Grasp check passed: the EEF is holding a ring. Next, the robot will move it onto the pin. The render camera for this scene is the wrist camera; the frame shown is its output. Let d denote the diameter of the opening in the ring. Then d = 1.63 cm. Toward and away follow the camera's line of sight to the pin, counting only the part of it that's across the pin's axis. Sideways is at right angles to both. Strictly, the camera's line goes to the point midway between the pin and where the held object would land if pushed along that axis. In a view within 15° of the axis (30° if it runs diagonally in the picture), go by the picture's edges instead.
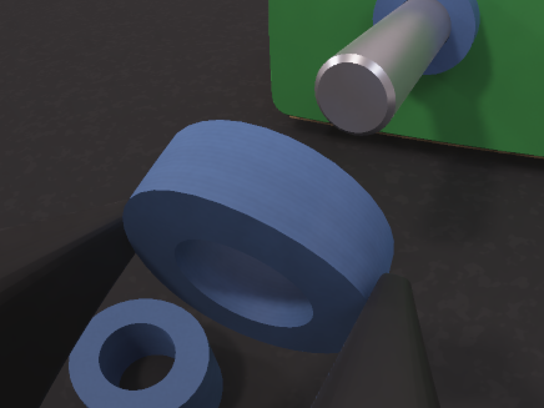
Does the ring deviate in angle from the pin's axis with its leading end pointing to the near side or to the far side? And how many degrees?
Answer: Near side, 9 degrees
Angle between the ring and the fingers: 15 degrees
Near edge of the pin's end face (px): (373, 73)
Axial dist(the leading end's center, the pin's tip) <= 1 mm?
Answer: No
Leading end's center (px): (273, 217)
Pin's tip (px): (351, 98)
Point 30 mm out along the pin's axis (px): (271, 187)
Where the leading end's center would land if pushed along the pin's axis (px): (367, 102)
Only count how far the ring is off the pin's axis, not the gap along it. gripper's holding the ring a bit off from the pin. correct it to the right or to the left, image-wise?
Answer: to the left
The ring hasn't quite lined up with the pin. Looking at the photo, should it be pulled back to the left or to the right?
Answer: It should be pulled back to the left.
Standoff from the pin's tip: 35 mm
